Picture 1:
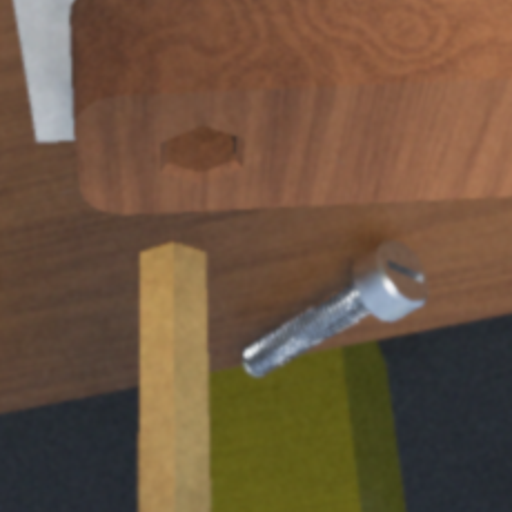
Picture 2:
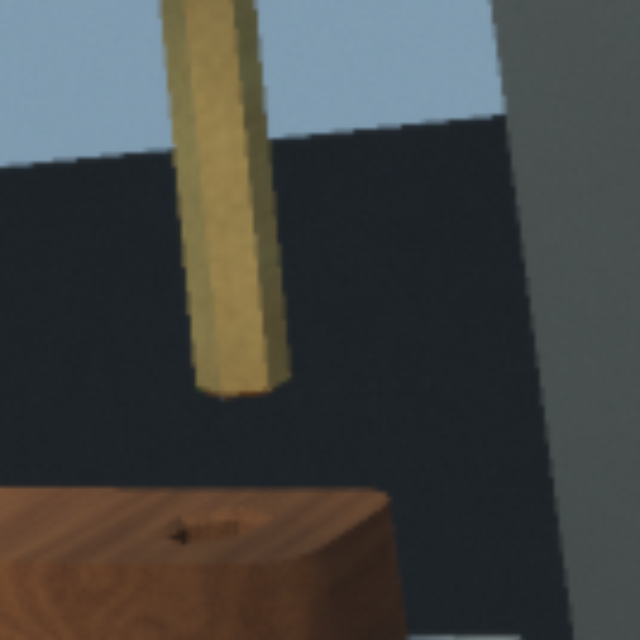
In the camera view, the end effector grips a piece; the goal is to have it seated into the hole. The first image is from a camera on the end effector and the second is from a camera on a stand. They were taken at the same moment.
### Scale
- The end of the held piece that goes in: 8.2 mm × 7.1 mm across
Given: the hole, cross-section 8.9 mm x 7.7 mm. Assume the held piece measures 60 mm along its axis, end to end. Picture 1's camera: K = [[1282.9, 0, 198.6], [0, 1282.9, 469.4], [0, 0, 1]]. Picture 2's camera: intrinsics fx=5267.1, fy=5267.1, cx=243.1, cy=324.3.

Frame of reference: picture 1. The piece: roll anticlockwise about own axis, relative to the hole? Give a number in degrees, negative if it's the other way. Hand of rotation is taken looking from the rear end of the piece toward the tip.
0

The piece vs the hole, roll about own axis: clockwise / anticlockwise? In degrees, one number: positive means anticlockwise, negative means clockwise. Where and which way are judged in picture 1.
0

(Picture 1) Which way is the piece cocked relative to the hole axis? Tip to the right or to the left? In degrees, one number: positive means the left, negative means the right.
-3

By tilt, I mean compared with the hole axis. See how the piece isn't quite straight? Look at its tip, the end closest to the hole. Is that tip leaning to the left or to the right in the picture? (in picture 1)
Right

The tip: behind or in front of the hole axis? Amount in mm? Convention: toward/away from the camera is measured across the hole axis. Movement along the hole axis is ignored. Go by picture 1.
2 mm behind

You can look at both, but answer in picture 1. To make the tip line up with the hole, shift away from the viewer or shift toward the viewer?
toward

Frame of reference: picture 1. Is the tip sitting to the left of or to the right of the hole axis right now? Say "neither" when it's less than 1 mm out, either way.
left

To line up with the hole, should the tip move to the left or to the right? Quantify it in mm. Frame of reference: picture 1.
4 mm right
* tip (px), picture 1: [173, 258]
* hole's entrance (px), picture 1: [202, 155]
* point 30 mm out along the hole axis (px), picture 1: [221, 397]
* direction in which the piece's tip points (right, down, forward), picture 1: [-0.01, -0.93, 0.38]
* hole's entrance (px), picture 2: [212, 525]
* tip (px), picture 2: [244, 387]
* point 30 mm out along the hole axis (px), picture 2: [163, 190]
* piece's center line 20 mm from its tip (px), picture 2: [222, 162]
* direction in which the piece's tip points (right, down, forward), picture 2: [0.09, 0.96, 0.25]
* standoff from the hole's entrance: 12 mm
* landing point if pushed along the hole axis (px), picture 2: [263, 518]
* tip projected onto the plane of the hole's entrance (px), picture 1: [167, 168]
